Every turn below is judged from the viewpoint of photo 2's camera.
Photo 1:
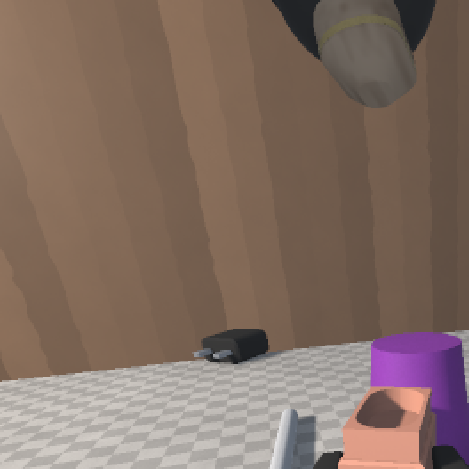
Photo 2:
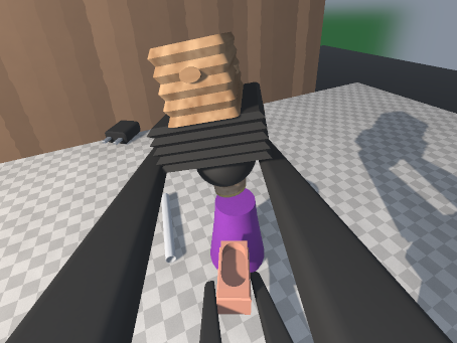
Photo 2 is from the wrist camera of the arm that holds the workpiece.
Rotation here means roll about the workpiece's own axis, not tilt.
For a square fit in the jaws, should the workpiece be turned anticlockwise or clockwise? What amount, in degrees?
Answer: 9° anticlockwise
